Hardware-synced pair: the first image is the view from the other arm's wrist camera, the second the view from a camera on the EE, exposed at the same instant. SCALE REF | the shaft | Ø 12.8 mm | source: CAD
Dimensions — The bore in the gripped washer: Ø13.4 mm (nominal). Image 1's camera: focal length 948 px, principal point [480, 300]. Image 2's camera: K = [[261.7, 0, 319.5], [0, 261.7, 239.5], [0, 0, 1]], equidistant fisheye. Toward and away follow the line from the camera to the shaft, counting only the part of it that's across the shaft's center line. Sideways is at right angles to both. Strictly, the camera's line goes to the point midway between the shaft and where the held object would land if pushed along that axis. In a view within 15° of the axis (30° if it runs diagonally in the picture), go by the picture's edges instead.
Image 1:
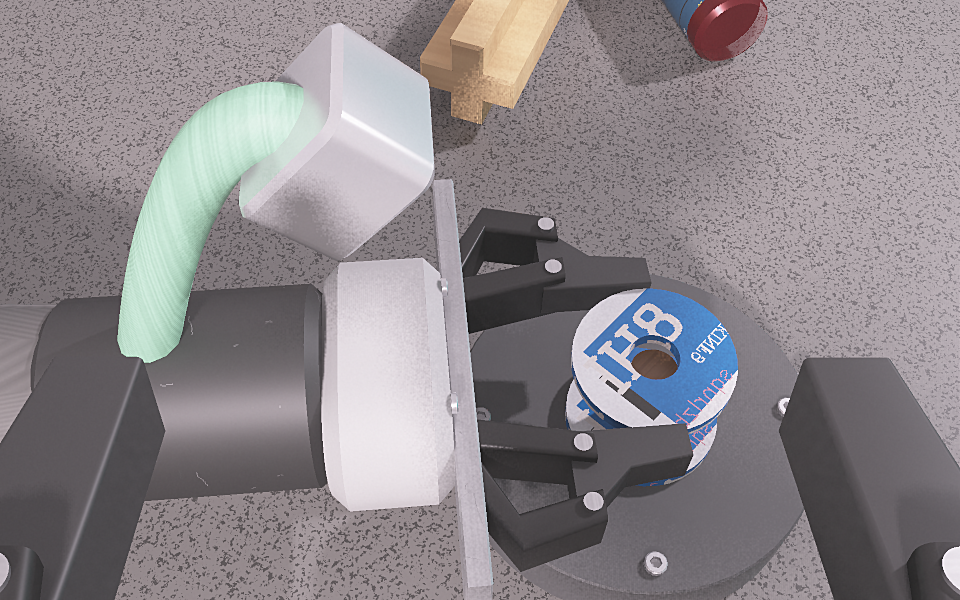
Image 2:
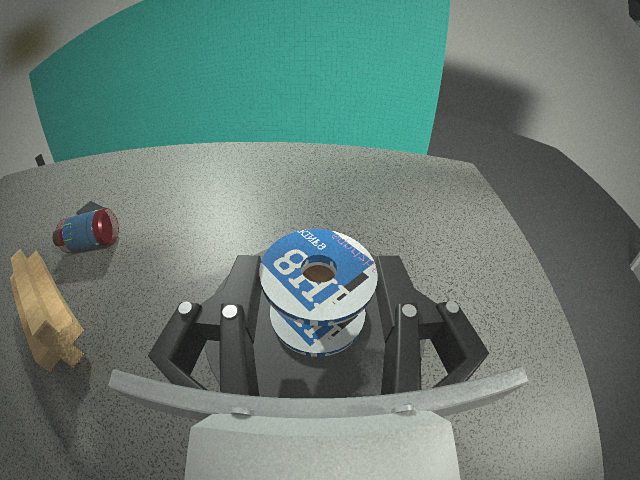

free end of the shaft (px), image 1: [654, 369]
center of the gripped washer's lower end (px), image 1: [652, 364]
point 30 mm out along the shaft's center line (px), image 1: [675, 304]
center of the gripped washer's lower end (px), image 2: [318, 275]
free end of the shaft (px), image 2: [318, 277]
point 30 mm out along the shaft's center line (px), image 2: [319, 213]
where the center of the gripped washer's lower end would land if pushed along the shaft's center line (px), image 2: [318, 279]
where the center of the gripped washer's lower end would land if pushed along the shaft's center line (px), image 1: [650, 369]
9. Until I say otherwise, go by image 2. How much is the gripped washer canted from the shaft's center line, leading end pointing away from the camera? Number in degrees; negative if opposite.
1
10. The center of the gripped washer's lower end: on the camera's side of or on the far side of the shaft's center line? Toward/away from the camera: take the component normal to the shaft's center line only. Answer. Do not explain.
camera's side
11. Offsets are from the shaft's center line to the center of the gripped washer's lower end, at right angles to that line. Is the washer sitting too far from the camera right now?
No
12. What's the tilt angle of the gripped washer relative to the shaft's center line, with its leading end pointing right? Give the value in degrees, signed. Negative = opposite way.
-3
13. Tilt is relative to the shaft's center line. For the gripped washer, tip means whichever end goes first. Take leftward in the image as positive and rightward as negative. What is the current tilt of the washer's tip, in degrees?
3°
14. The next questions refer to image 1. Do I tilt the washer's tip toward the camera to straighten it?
Yes.
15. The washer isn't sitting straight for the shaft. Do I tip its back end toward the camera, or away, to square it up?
Away
